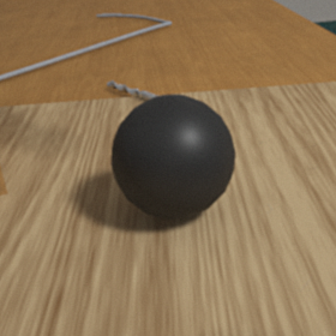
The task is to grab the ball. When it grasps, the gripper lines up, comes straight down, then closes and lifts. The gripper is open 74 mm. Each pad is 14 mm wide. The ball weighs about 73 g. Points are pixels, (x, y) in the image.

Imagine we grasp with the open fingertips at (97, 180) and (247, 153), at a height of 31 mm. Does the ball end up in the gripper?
Yes.
